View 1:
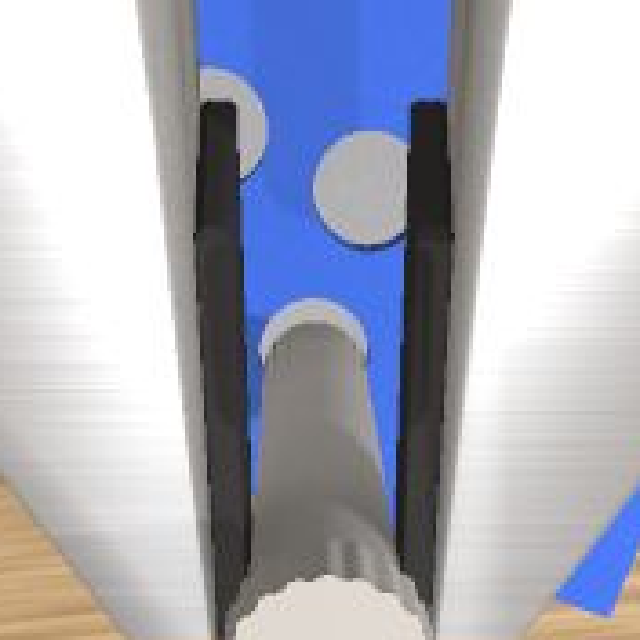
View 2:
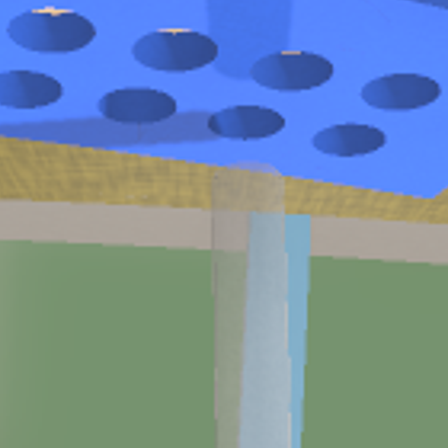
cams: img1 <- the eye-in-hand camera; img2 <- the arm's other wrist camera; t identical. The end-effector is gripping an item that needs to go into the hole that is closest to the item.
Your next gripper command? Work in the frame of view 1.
It's lined up and straight, so slide it straight in.
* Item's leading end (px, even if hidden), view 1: [314, 372]
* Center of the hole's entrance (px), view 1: [313, 356]
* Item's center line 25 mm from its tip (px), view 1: [317, 431]
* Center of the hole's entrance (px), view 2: [246, 123]
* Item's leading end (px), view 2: [247, 174]
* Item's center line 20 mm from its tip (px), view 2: [251, 327]
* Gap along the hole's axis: 7.1 mm
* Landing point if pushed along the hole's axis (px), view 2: [246, 123]
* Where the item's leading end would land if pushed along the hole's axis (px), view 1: [314, 358]
